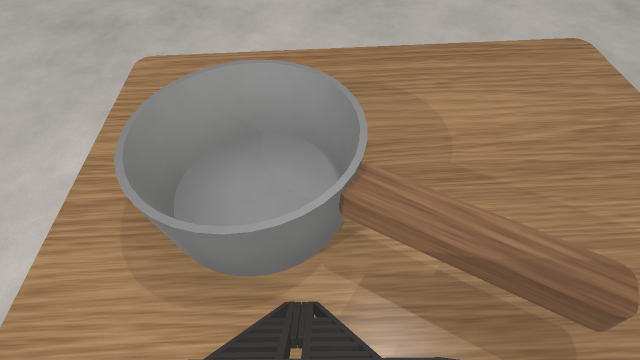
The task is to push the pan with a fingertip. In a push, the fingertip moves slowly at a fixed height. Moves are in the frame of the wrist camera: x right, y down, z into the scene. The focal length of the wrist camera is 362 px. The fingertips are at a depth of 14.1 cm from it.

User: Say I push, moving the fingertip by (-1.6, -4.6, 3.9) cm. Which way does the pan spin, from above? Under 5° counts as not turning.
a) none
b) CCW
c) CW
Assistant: a

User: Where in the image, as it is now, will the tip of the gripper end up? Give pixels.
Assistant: (273, 186)

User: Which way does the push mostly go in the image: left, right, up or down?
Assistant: up

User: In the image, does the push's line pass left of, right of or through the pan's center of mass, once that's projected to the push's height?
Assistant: Through it
